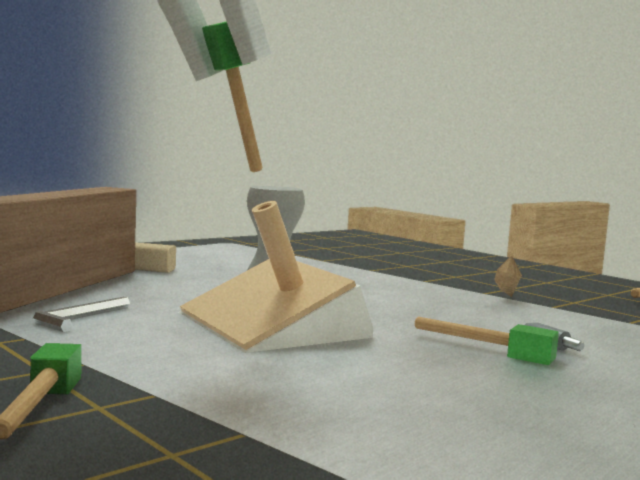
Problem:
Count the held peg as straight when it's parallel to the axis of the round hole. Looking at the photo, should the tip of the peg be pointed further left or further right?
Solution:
It should be pointed further right.
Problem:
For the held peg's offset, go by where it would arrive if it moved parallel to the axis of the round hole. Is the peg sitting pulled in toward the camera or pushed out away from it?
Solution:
Pulled in toward the camera, 3.6 mm.
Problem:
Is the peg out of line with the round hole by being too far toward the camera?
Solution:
Yes
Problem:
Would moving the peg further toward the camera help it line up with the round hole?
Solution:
No
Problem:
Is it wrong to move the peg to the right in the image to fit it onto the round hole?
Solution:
Yes
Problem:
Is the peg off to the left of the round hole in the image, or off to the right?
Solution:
It's off to the right.
